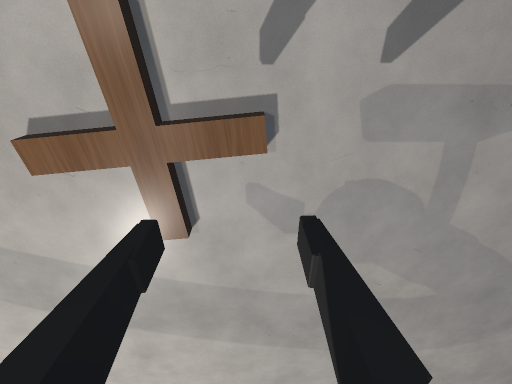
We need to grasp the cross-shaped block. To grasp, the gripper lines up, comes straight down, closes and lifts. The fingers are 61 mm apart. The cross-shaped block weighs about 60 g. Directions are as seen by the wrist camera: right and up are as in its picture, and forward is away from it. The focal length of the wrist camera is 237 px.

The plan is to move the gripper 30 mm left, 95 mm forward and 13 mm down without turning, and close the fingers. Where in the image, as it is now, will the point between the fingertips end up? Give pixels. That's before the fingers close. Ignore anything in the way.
(207, 229)

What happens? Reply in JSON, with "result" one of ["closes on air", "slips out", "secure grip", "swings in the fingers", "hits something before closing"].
{"result": "hits something before closing"}

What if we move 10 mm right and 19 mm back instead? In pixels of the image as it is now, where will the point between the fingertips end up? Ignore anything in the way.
(251, 241)

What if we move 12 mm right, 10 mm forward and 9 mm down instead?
(256, 247)

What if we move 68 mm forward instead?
(240, 216)

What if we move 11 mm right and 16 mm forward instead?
(255, 227)

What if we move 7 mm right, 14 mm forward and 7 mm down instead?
(247, 241)

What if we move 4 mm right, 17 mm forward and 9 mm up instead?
(241, 210)
